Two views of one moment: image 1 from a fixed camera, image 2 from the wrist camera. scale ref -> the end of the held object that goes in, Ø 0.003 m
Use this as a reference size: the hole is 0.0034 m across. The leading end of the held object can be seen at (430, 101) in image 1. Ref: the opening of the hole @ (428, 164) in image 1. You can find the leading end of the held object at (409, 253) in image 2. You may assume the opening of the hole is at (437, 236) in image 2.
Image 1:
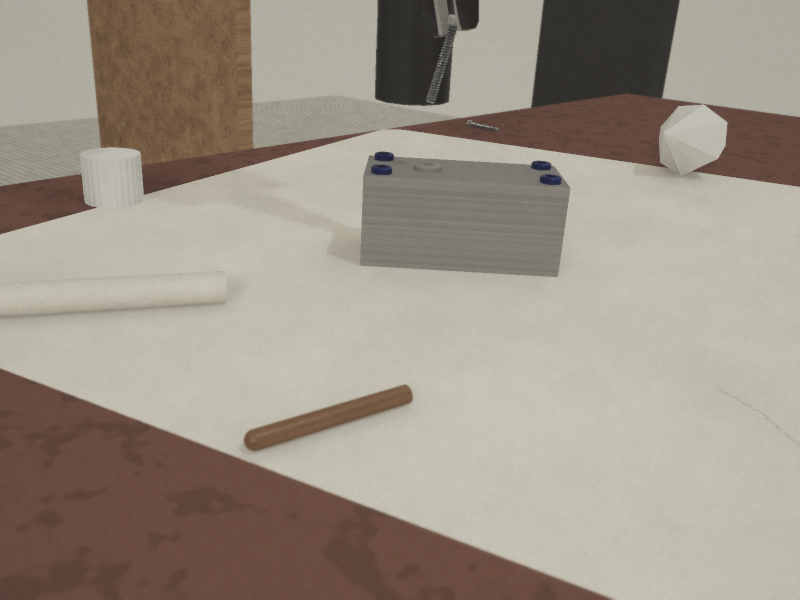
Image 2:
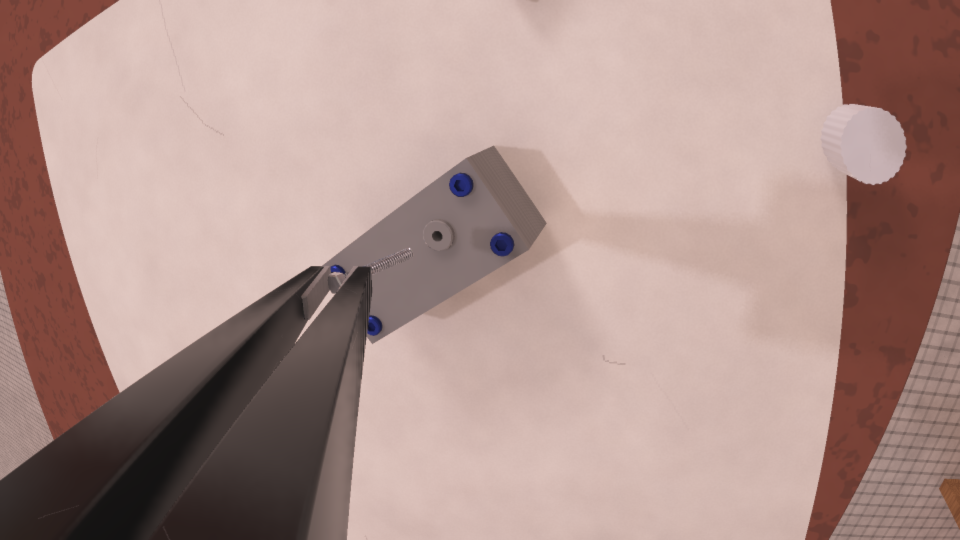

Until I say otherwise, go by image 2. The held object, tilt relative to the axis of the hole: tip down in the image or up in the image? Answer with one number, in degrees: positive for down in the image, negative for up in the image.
0
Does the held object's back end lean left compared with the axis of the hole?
yes
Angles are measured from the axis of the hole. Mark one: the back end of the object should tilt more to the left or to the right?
right
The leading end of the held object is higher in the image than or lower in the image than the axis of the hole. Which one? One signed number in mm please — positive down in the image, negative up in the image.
-1
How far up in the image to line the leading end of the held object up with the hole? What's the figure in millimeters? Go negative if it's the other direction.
-1
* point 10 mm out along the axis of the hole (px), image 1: (430, 133)
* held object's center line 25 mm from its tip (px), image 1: (454, 23)
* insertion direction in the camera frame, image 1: [-0.05, 0.92, 0.38]
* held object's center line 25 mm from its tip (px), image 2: (339, 282)
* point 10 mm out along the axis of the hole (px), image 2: (424, 246)
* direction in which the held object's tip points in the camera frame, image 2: [0.54, -0.29, 0.79]
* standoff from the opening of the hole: 20 mm
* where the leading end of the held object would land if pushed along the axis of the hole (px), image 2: (437, 232)
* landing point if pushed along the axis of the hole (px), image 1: (425, 164)
